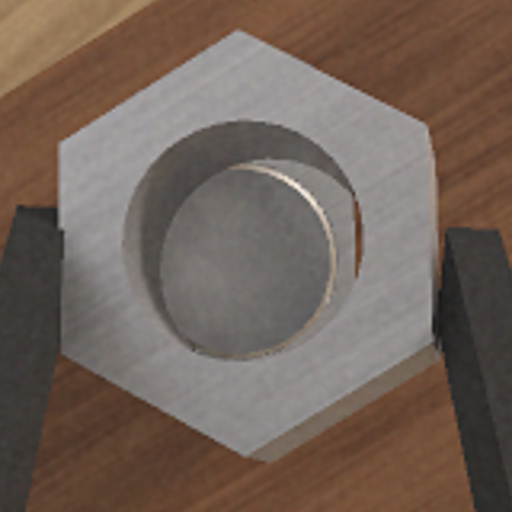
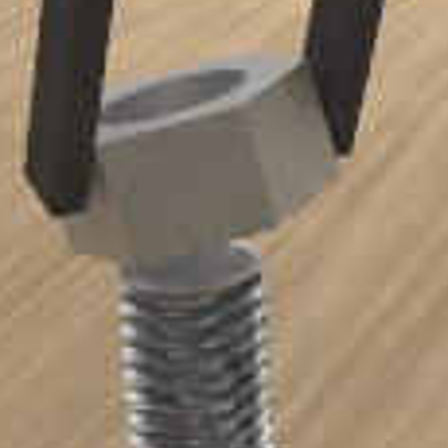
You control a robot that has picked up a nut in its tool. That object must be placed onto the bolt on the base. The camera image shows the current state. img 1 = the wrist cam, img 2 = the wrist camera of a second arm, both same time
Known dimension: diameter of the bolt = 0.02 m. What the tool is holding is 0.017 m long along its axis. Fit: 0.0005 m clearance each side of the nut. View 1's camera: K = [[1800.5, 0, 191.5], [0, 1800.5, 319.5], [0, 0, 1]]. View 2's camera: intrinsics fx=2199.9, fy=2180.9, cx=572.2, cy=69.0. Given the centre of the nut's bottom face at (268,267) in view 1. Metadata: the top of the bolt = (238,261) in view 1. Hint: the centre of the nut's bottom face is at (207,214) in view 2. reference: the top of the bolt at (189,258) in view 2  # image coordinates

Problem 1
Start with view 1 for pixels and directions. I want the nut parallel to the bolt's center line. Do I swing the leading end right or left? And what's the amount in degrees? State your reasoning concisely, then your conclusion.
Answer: Leading end at (268,267)
10 mm back along its center line: (253,252)
If it were straight, that would be at (271,270)
The difference has a component of 18.6 px left
At about 11.19 px/mm, that's 18.6 / 11.19 = 1.7 mm
Its tail end leans asin(1.7 / 10) = 10° that way, so its leading end points right
So: left, 10°

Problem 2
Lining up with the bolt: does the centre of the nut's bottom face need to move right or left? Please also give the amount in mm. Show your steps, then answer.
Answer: Leading end at (268,267), bolt at (238,261)
Gap along the axis ≈ 5.8 mm
Pushed straight on, it lands at (266,265)
Its miss has a component of 27.7 px right
Scale that way ≈ 10.2 px/mm
Offset = 27.7 / 10.2 = 2.7 mm
So: left, 2.7 mm

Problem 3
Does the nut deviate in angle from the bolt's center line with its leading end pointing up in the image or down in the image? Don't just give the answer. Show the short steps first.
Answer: Leading end at (268,267)
10 mm back along its center line: (253,252)
If it were straight, that would be at (271,270)
The difference has a component of 18.6 px up in the image
At about 11.19 px/mm, that's 18.6 / 11.19 = 1.7 mm
Its tail end leans asin(1.7 / 10) = 10° that way, so its leading end points down in the image
So: down
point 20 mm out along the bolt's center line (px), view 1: (242,267)
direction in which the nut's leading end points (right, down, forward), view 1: [0.18, 0.11, 0.98]
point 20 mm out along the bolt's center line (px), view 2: (181,117)
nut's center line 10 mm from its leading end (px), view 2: (185,145)
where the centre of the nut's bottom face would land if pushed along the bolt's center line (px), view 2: (209,254)
